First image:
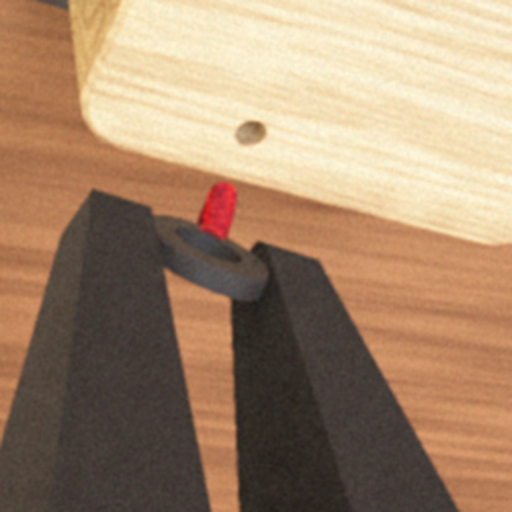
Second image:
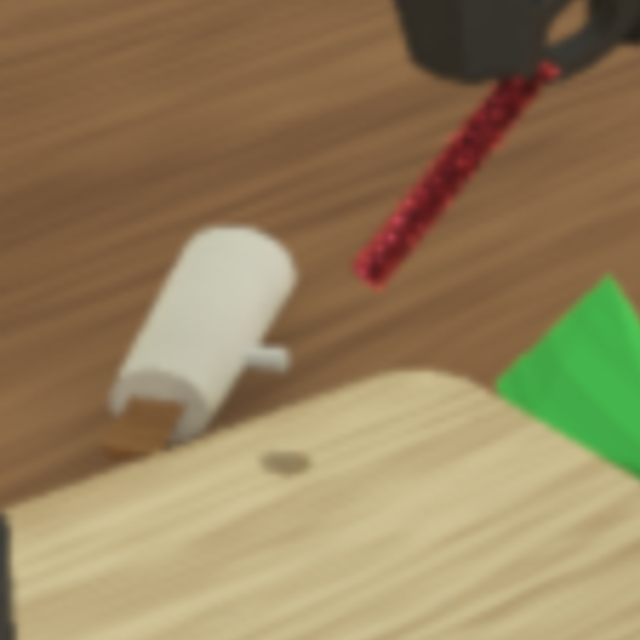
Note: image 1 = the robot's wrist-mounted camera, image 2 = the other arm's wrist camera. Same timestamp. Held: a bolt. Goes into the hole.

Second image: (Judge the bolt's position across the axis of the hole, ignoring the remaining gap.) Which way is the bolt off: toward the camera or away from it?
Away from the camera, 5.1 mm.
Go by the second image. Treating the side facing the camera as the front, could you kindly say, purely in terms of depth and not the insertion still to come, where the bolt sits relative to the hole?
Behind it
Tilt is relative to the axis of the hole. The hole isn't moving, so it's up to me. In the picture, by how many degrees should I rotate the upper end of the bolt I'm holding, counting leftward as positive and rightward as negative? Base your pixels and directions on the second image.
33°
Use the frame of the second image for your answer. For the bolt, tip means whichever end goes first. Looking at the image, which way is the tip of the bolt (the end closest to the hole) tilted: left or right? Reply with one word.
left
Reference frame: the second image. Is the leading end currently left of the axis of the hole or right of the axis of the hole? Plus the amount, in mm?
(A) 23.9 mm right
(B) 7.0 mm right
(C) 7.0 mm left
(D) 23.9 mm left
B
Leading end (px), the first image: (223, 196)
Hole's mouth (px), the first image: (250, 134)
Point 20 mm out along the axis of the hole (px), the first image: (282, 226)
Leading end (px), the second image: (367, 276)
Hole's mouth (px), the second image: (285, 461)
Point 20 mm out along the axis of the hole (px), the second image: (292, 275)
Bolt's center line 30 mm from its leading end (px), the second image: (565, 28)
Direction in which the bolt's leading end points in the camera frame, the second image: [-0.55, 0.72, 0.43]
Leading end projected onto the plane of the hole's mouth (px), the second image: (358, 437)
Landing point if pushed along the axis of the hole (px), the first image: (200, 116)
